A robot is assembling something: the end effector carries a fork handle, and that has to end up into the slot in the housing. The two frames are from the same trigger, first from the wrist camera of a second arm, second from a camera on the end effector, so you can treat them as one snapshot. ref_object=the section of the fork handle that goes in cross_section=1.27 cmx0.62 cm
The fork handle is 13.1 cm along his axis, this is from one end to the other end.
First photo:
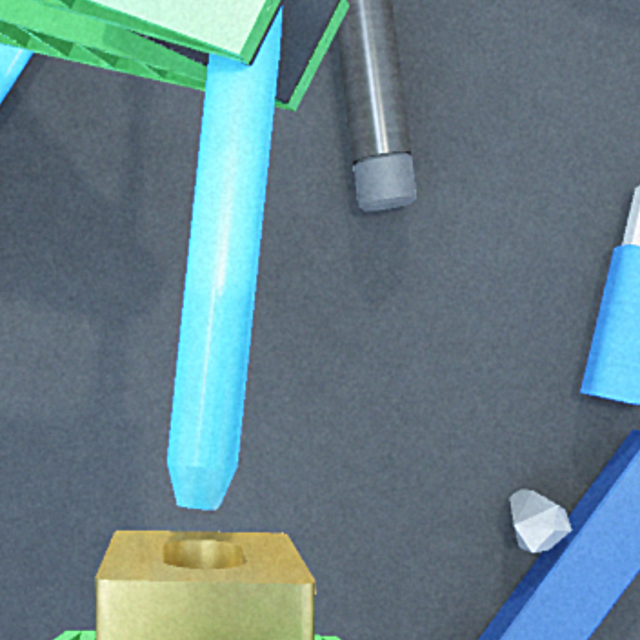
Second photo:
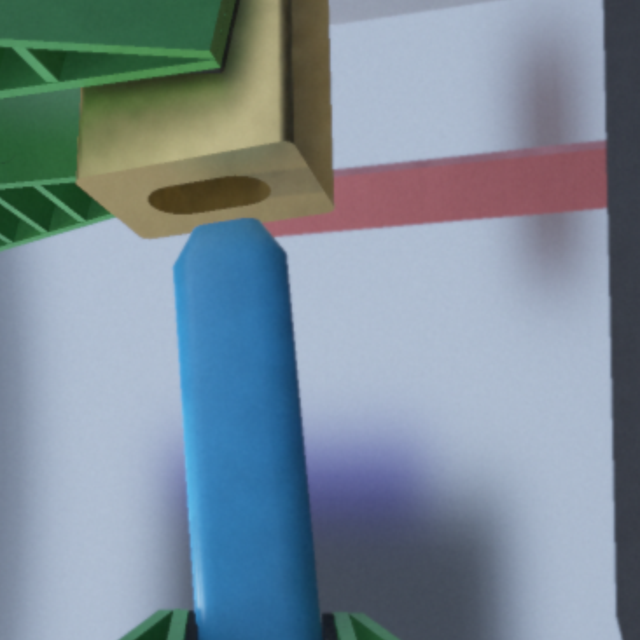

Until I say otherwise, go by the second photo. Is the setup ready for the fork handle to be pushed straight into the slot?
Not yet. Tilt the fork handle's rear end 5° to the left and 4° toward the viewer, pivoting on its leading end. Turn it 7° anticlockwise, as seen from its rear end. Move the fork handle 2.0 mm to the left and 1.2 mm away from the viewer. Then guide it straight in.
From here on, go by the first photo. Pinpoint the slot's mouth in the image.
(202, 553)
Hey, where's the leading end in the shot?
(198, 505)
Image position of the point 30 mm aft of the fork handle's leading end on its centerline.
(230, 199)
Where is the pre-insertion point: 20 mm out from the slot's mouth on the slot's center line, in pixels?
(205, 341)
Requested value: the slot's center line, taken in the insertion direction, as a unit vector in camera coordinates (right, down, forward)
[-0.01, 1.00, 0.02]
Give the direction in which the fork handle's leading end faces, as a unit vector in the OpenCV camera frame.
[-0.10, 0.99, -0.03]
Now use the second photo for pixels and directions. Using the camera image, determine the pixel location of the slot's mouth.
(208, 196)
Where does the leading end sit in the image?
(226, 226)
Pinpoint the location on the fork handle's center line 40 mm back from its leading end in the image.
(256, 599)
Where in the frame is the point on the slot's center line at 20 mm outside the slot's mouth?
(206, 367)
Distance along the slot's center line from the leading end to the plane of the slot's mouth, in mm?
4.2 mm
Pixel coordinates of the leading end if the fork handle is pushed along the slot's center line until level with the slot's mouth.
(226, 191)
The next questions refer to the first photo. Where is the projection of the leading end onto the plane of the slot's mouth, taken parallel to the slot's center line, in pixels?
(198, 548)
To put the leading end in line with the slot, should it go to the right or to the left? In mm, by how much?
Right, 0.4 mm
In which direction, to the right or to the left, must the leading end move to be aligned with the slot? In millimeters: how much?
Right, 0.4 mm
